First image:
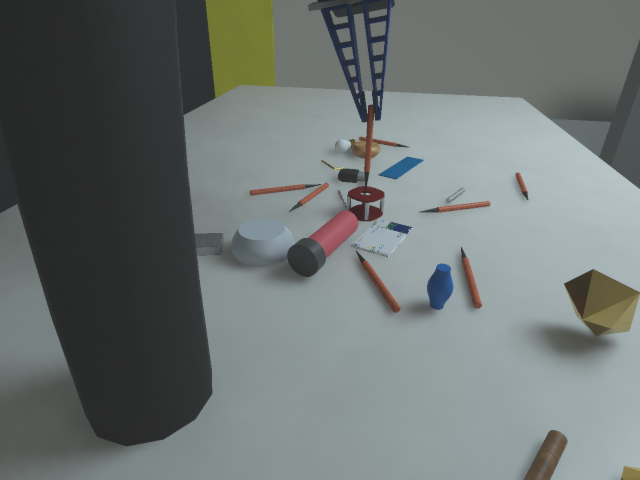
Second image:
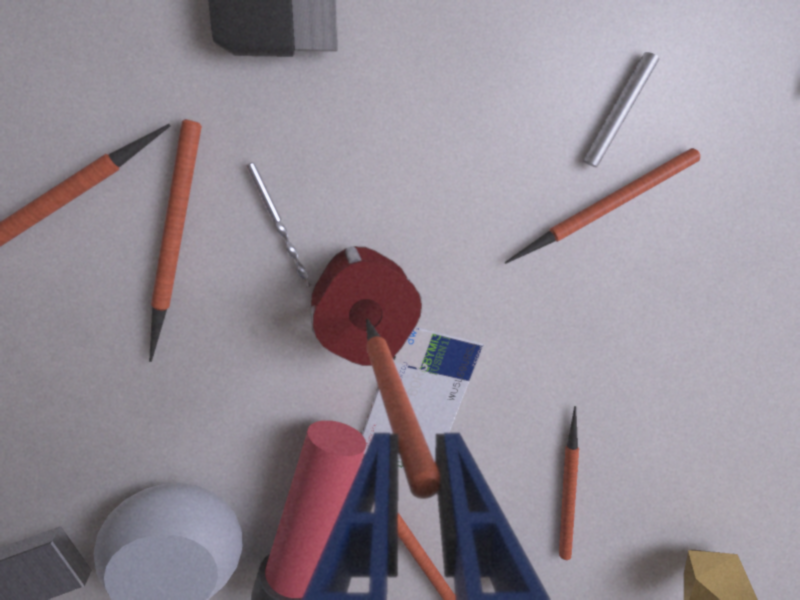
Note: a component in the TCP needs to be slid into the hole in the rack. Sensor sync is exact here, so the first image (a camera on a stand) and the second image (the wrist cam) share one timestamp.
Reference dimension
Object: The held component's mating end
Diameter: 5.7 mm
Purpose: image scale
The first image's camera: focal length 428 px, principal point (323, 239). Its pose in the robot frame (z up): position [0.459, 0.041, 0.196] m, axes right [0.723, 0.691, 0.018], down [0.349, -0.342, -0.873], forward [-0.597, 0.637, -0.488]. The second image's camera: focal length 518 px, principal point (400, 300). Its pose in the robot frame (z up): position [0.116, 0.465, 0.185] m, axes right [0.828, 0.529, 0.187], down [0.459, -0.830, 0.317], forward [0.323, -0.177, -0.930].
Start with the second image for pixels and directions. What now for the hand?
It's lined up and straight, so guide it straight in.
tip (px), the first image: (365, 190)
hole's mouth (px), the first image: (365, 192)
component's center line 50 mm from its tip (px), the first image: (368, 149)
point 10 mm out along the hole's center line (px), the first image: (366, 185)
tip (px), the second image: (367, 319)
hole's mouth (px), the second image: (365, 315)
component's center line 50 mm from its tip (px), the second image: (388, 379)
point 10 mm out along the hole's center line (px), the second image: (369, 324)
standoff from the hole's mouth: 3.1 mm
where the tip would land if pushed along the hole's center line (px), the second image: (366, 317)
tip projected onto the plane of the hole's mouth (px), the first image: (365, 193)
